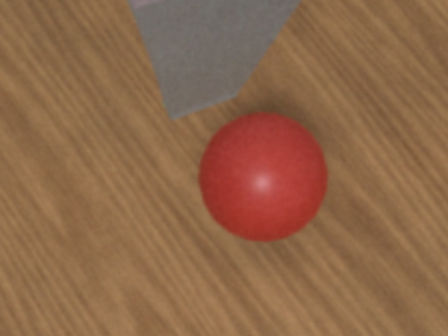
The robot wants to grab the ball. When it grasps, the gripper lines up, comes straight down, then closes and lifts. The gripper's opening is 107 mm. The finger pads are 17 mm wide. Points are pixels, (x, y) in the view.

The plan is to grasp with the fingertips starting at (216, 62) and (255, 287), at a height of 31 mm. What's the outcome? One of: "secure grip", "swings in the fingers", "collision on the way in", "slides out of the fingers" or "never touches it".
secure grip
